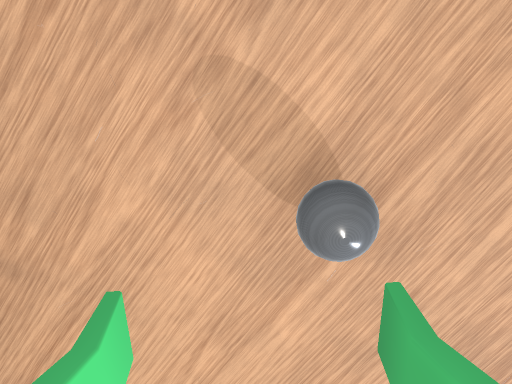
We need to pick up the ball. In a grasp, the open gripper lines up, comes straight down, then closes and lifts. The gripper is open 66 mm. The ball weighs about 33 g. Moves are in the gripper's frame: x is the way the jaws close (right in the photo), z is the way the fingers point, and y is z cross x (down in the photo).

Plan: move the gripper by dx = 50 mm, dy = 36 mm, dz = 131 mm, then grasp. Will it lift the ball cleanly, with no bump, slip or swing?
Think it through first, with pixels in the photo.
Open fingertips: [282, 214] and [399, 211]
Their height above the table: 29 mm
Way in: clear.
The fingers overlap it by 18 mm from their tips.
Width at the pads: 45 mm
Once gripped, the pads press on it about 10° from head-on.
Weight: about 33 g
Center of mass: [337, 220], 7 mm horizontally from the middle of where it's gripped
The pads can hold that.
Answer: Yes
